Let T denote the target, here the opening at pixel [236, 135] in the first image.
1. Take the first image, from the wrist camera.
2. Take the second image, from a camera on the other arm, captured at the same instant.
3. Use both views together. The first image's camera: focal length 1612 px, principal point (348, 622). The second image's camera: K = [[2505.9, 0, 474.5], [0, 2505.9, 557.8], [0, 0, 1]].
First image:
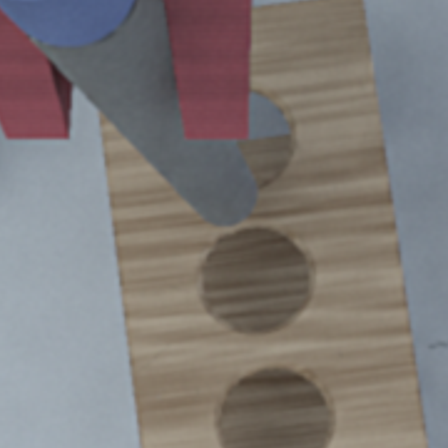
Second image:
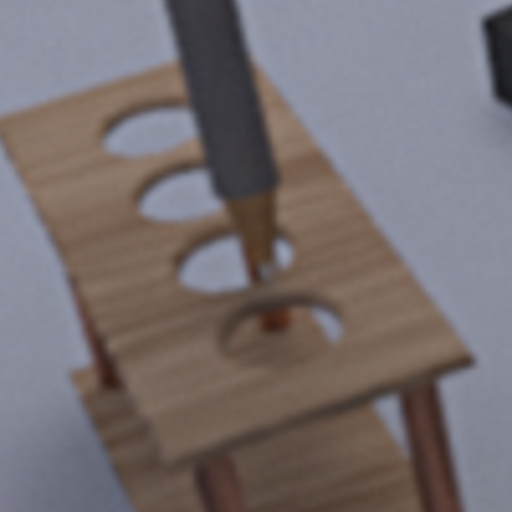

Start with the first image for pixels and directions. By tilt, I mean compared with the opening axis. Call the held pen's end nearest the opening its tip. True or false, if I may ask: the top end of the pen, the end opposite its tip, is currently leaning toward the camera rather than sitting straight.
True
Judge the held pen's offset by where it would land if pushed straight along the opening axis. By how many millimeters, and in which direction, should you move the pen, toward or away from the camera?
8.6 mm away from the camera
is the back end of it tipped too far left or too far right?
left
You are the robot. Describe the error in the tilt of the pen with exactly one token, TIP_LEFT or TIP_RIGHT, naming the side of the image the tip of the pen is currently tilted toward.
TIP_RIGHT
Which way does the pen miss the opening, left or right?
left
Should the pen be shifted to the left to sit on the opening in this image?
No
